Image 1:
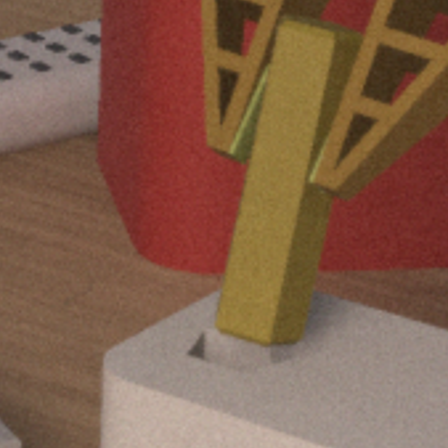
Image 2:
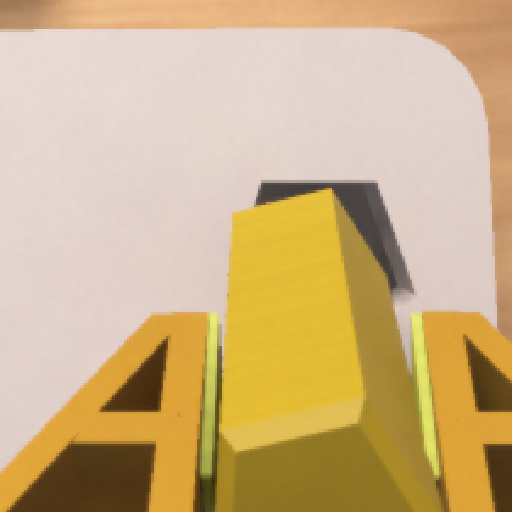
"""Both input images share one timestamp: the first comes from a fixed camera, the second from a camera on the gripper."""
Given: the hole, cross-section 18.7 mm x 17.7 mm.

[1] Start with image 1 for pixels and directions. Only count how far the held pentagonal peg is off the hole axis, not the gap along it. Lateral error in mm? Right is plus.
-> 2.0 mm

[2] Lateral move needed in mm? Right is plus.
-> -2.0 mm

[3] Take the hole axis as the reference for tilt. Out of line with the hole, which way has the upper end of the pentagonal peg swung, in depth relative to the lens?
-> Away from the lens

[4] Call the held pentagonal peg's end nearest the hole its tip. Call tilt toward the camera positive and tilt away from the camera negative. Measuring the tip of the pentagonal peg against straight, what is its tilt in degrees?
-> +11°

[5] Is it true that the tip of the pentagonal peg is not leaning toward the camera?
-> No

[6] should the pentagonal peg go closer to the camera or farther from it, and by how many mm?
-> farther from the camera, 1.4 mm

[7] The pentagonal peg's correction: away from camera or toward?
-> Away from the camera.

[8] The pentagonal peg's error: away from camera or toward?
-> Toward the camera.

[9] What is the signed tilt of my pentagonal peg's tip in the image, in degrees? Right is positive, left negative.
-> -10°
